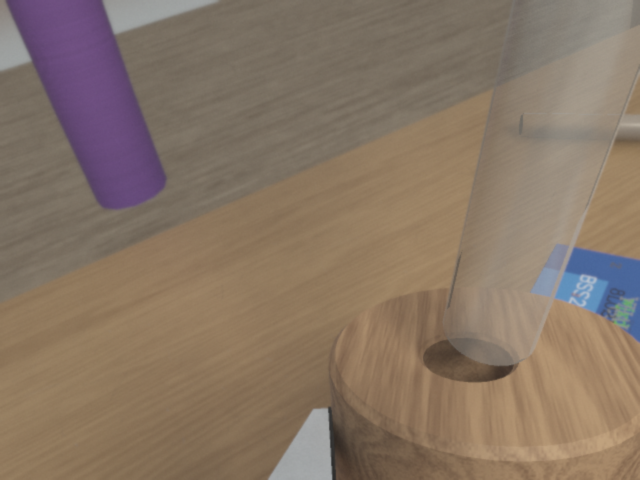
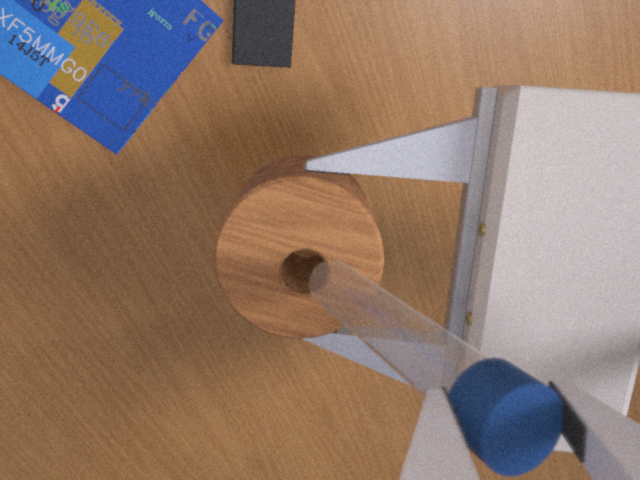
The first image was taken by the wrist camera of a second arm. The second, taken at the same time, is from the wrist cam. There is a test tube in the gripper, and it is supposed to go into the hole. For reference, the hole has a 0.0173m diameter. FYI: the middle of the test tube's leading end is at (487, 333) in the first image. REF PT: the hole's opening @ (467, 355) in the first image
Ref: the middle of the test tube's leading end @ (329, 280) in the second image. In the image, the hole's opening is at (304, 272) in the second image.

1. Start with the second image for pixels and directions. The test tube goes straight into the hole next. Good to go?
Not yet. Tilt the test tube's rear end 20 degrees left and 3 degrees away from the camera, pivoting on its tip. Shift the test tube 9.1 mm left and 0.5 mm away from the camera. Then push it straight in.
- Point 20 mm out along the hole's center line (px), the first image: (469, 259)
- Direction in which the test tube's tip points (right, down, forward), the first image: [-0.02, 0.78, 0.63]
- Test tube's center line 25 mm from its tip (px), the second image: (358, 303)
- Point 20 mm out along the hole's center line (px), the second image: (302, 293)
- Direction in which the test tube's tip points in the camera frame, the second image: [-0.35, -0.22, 0.91]
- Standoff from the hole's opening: 9.6 mm
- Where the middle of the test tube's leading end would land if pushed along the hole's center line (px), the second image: (329, 271)
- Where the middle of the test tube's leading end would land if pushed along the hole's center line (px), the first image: (486, 380)
